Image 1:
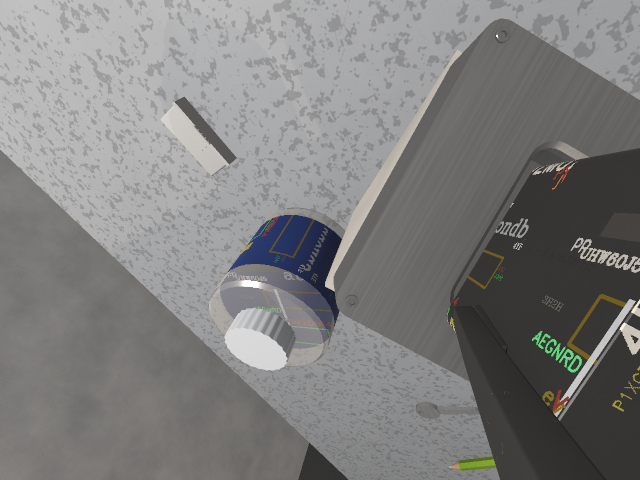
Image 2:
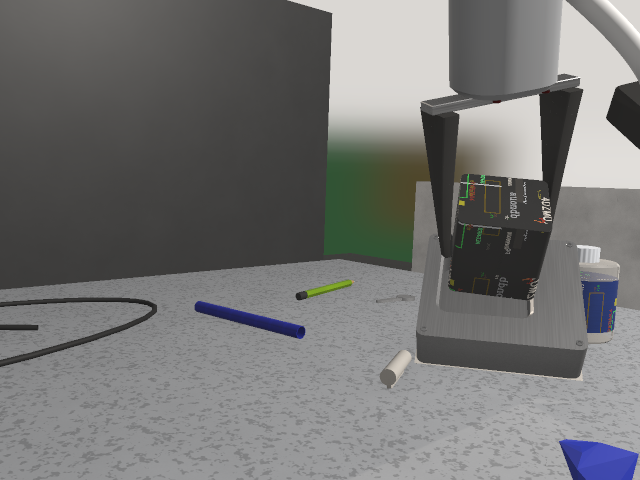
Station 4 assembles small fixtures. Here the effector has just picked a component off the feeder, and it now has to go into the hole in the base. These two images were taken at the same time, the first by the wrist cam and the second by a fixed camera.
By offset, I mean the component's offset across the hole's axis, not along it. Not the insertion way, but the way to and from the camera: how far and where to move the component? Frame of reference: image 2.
7.3 mm closer to the camera
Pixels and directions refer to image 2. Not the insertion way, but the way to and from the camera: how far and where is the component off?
7.3 mm too far from the camera
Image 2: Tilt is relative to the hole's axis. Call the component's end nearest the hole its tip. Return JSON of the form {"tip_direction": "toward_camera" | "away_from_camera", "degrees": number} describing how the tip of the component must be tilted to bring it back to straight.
{"tip_direction": "away_from_camera", "degrees": 3}
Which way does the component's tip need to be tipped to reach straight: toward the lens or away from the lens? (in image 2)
Away from the lens, by 3°.
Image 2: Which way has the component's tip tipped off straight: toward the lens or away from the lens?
Toward the lens, by 3°.
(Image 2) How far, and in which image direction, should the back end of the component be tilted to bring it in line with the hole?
4° to the left
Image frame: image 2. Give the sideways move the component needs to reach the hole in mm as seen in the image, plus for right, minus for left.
-3.2 mm
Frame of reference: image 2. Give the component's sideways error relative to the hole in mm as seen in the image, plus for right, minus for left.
+3.2 mm
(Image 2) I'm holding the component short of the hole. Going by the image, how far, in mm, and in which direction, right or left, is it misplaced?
3.2 mm, right
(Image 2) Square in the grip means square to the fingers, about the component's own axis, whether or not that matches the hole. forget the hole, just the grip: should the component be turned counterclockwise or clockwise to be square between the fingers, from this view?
counterclockwise
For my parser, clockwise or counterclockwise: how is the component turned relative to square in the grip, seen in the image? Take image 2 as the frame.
clockwise
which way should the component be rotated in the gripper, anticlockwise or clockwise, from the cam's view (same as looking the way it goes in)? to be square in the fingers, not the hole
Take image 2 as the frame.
anticlockwise
